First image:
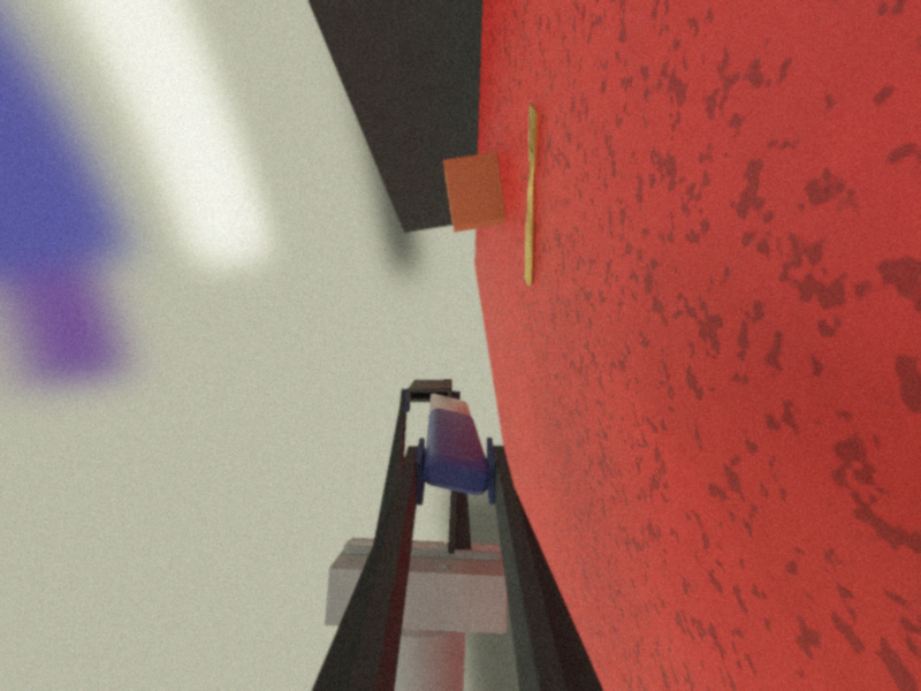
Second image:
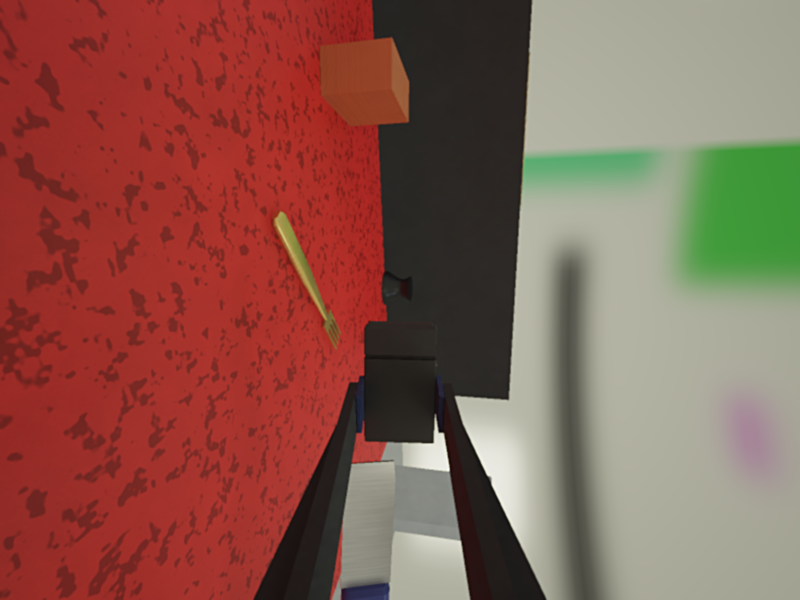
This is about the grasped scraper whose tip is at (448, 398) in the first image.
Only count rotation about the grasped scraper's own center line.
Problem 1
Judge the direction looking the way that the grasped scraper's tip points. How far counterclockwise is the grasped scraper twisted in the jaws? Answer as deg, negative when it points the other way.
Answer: -14
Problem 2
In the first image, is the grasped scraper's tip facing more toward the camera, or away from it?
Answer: Away
